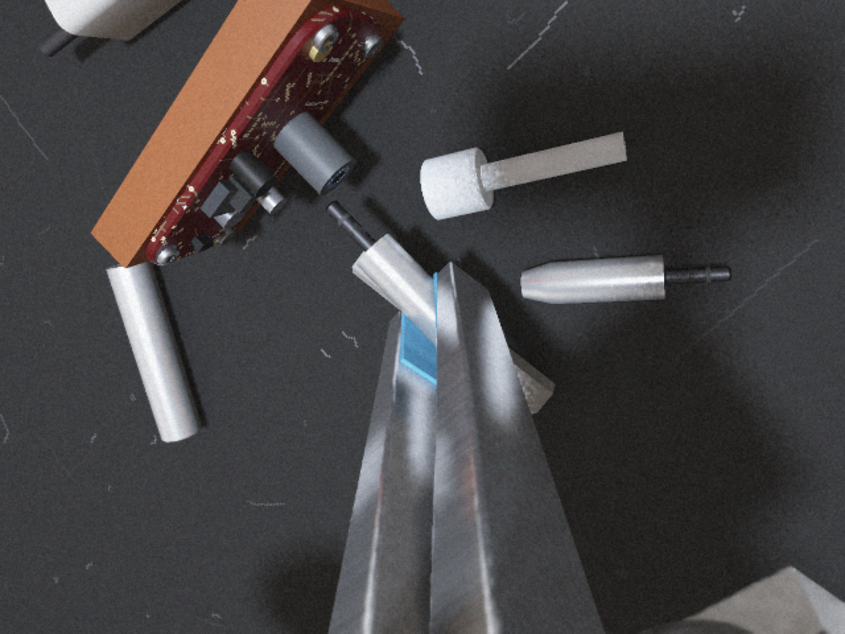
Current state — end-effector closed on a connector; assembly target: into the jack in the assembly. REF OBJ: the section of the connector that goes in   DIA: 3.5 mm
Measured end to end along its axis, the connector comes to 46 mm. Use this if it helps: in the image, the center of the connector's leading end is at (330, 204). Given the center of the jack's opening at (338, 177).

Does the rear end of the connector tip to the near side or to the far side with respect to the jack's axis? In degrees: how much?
0 deg
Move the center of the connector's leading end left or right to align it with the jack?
right
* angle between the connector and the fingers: 65 deg
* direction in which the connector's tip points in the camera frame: [-0.70, -0.72, 0.01]
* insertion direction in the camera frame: [-0.70, -0.72, 0.01]
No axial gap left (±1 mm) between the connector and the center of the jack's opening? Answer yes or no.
no
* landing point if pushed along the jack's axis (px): (320, 194)
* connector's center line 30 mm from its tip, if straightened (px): (422, 300)
